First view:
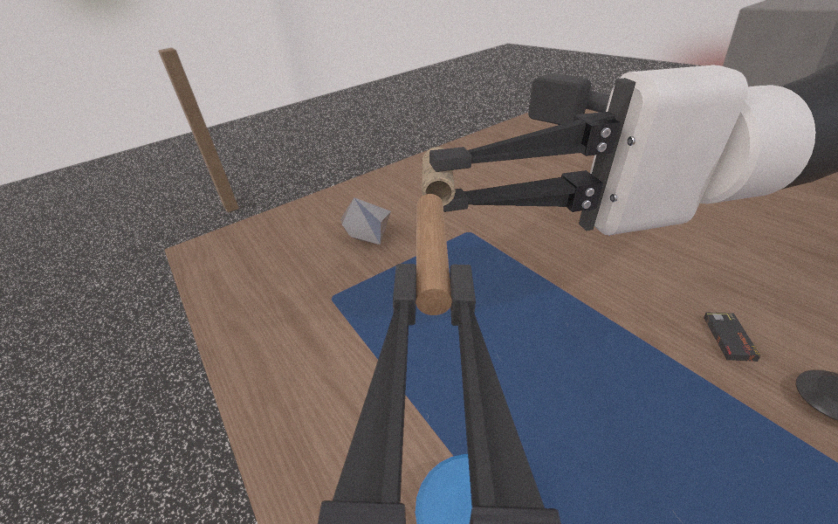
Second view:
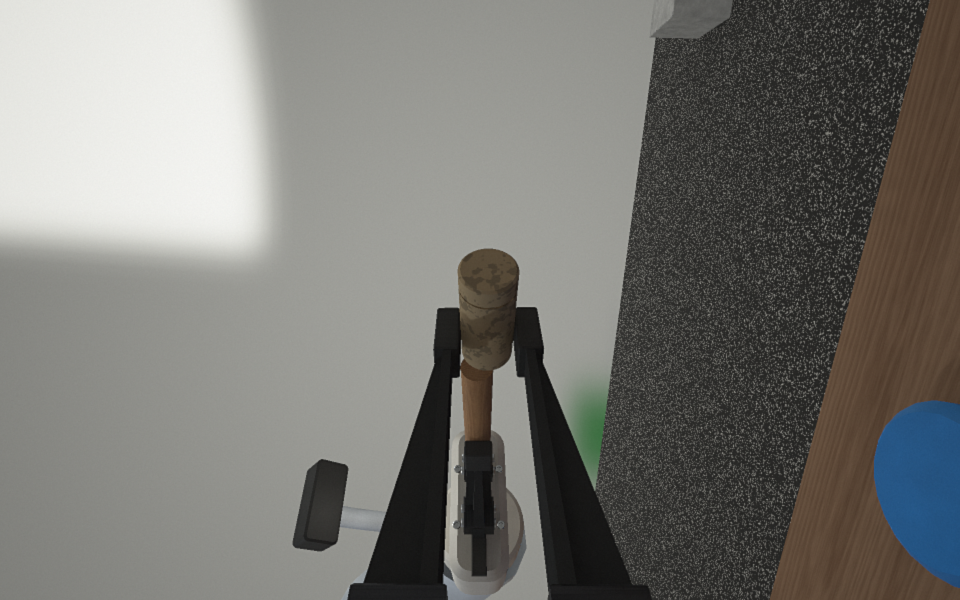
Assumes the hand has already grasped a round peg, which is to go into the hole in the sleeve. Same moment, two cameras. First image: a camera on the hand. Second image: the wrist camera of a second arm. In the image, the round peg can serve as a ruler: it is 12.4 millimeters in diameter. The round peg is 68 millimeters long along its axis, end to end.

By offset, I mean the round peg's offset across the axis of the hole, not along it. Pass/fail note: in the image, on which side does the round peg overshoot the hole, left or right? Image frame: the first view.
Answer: Left
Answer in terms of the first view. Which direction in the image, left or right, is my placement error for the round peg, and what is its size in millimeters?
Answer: Left, 4.5 mm
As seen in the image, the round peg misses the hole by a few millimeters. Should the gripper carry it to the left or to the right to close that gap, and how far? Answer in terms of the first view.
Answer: To the right, 4.5 mm
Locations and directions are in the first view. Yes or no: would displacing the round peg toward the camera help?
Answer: No
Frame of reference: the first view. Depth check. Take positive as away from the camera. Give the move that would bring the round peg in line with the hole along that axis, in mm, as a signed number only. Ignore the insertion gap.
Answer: +3.6
